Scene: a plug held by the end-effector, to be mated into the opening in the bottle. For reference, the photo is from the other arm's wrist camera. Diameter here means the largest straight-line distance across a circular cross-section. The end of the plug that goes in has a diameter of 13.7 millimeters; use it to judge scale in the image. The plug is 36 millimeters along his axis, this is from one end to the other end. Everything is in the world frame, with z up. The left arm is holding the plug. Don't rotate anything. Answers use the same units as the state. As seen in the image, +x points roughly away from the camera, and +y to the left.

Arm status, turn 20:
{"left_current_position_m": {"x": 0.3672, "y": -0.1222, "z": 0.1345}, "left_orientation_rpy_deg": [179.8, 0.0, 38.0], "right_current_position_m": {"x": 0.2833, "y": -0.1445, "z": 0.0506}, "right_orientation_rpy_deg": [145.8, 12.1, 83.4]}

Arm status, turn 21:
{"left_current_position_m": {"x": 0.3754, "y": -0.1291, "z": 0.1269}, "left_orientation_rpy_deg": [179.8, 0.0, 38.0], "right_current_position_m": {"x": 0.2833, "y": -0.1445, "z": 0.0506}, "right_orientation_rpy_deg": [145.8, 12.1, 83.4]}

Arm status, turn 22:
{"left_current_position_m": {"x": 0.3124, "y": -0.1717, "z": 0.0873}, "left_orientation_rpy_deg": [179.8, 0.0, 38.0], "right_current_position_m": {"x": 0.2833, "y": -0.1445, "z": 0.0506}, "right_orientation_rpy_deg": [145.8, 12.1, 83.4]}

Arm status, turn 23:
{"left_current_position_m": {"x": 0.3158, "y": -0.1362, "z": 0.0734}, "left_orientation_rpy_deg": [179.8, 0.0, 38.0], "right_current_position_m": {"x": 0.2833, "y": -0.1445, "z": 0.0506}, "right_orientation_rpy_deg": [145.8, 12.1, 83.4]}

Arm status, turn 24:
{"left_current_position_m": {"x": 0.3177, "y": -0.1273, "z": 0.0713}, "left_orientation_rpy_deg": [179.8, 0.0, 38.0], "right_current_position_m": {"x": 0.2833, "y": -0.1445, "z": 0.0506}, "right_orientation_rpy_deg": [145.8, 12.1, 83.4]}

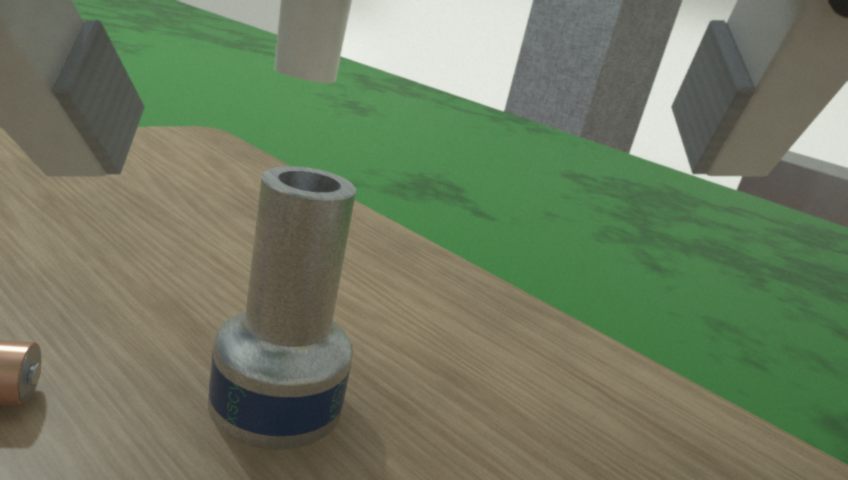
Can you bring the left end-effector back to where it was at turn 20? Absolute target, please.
{"x": 0.3672, "y": -0.1222, "z": 0.1345}
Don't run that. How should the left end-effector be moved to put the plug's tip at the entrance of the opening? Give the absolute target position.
{"x": 0.3205, "y": -0.1314, "z": 0.0481}
